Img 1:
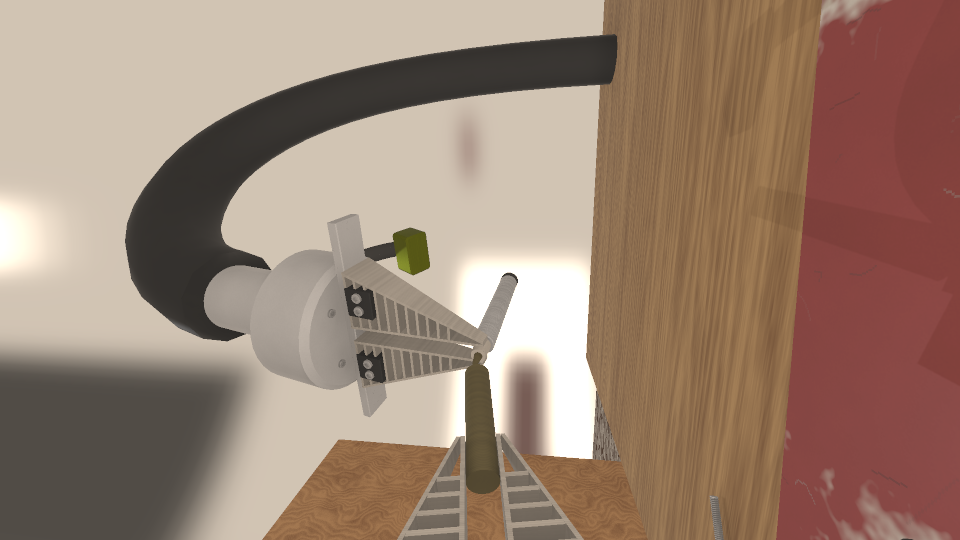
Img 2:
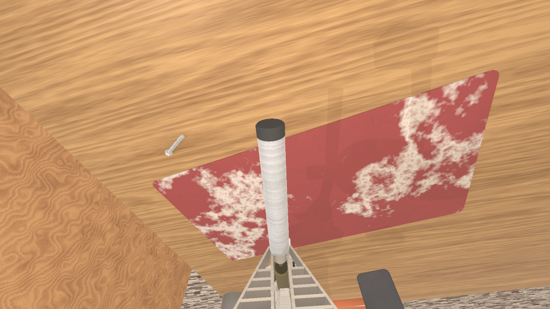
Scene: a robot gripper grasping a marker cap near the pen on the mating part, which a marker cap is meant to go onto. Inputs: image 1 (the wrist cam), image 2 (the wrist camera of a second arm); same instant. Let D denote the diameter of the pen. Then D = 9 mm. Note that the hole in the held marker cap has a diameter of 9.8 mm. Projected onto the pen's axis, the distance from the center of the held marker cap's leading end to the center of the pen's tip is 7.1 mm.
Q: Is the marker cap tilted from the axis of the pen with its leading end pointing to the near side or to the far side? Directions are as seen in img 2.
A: Near side
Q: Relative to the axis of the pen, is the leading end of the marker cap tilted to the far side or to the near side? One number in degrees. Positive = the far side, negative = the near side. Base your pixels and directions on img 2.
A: -17
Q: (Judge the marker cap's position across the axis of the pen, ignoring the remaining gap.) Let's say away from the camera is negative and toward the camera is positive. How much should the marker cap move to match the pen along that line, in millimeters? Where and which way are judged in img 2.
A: +3.0 mm
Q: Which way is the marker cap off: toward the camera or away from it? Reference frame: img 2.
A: Away from the camera, 3.0 mm.
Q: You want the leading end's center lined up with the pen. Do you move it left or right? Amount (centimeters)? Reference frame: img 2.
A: Left, 0.02 cm
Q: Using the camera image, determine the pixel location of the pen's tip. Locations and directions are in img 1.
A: (474, 364)
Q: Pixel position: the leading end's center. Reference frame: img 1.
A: (476, 373)
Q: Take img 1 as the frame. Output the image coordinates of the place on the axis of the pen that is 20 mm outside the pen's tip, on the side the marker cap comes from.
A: (463, 390)
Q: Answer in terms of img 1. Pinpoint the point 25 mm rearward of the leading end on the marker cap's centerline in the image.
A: (479, 411)
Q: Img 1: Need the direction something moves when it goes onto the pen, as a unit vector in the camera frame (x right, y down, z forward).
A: [0.24, -0.39, 0.89]
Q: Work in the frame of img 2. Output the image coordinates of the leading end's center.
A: (281, 266)
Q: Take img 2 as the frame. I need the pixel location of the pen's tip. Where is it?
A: (280, 264)
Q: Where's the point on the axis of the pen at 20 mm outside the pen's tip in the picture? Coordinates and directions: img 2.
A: (282, 280)
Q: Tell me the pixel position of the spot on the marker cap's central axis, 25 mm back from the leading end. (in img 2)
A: (282, 275)
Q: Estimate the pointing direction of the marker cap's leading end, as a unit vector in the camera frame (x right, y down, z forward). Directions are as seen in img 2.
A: [-0.06, -0.68, -0.73]
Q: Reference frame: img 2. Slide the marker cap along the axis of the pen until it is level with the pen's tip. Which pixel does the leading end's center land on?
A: (280, 260)
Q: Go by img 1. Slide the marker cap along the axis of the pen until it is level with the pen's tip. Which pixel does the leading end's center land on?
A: (480, 364)
